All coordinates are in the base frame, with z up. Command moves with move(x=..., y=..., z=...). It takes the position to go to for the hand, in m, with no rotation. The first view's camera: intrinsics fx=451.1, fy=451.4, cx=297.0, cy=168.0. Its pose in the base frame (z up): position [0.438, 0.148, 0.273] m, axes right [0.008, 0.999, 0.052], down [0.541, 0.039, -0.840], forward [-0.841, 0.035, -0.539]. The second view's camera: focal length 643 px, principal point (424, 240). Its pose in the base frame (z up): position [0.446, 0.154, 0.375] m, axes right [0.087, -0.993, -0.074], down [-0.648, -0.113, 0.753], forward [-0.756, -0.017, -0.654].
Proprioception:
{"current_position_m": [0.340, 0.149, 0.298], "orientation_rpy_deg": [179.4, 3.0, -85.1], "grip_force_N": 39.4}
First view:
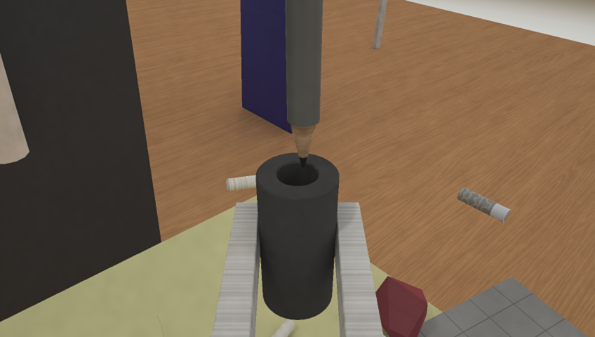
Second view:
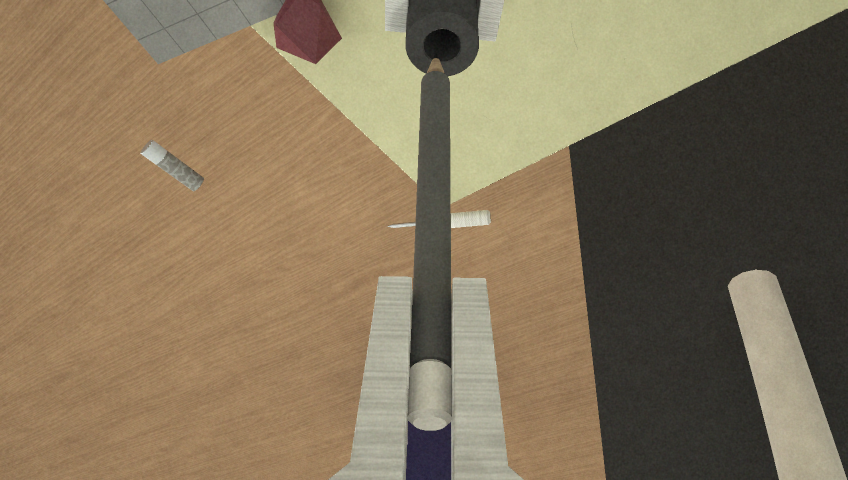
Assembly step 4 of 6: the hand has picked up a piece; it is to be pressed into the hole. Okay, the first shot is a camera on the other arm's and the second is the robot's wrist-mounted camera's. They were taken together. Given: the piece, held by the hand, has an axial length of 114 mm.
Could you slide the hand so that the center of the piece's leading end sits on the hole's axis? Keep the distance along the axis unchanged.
move(x=0.343, y=0.147, z=0.298)
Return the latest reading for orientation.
[179.4, 3.0, -85.1]
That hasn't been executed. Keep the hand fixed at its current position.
move(x=0.340, y=0.149, z=0.298)
